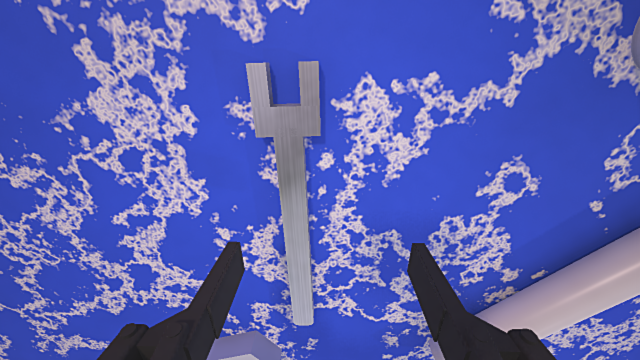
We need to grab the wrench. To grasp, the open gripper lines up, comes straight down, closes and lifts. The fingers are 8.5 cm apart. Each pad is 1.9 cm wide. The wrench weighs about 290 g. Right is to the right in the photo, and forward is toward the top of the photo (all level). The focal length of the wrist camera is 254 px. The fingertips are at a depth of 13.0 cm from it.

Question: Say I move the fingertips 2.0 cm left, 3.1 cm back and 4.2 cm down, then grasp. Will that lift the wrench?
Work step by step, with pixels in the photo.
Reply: Open fingertips: (237, 249) and (356, 250)
Their height above the table: 0.7 cm
Way in: clear.
The fingers overlap it by 0.3 cm from their tips.
Width at the pads: 1.6 cm
Once gripped, the pads press on it head-on.
Weight: about 290 g
Center of mass: (295, 210), 3.1 cm horizontally from the middle of where it's gripped
The pads can hold that.
Answer: Yes
